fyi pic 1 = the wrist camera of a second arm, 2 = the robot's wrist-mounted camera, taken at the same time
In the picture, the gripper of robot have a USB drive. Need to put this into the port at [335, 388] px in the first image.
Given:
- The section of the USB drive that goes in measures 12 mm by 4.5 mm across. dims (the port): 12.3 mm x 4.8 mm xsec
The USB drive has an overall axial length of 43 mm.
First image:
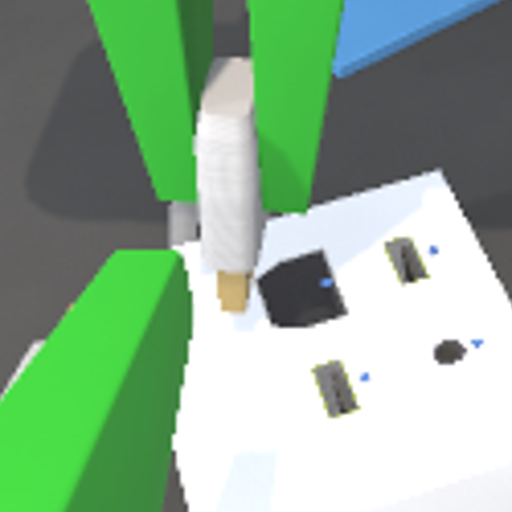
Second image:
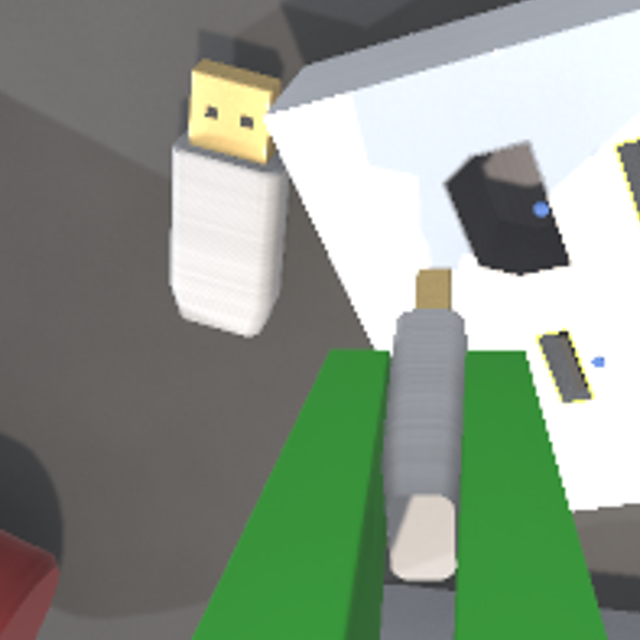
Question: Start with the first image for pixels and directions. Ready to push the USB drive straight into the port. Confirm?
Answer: No. Swing the USB drive's back end 10 degrees left and 7 degrees to the far side, pivoting on its tip. Turn it 21 degrees counterclockwise, as seen from its back end. Move the USB drive 11 mm right and 20 mm to the near side. Then push it straight in.

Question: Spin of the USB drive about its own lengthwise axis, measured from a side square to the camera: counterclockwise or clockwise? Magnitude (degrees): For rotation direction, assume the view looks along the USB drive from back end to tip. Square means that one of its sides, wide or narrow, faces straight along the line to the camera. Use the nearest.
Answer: clockwise, 10 degrees
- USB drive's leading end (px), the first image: [237, 287]
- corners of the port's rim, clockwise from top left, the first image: [312, 368], [339, 359], [358, 409], [330, 418]
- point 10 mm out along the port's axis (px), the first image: [324, 346]
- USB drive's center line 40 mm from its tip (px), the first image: [231, 102]
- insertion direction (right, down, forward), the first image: [0.09, 0.71, 0.70]
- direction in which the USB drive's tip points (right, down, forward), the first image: [-0.12, 0.66, 0.74]
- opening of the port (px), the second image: [565, 367]
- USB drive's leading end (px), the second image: [435, 303]
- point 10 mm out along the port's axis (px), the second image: [553, 409]
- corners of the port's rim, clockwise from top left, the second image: [536, 336], [567, 330], [593, 398], [563, 403]
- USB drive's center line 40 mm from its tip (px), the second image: [423, 518]
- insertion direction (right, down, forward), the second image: [0.21, -0.61, 0.77]
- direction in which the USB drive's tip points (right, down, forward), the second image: [0.00, -0.66, 0.75]
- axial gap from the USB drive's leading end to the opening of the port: 10 mm
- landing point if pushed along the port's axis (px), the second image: [453, 265]
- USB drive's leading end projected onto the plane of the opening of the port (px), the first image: [250, 329]

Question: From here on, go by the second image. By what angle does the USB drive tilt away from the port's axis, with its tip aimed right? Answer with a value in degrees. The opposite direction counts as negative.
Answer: -13

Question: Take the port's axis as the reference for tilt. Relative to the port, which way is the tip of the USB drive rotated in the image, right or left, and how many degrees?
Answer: Left, 13 degrees
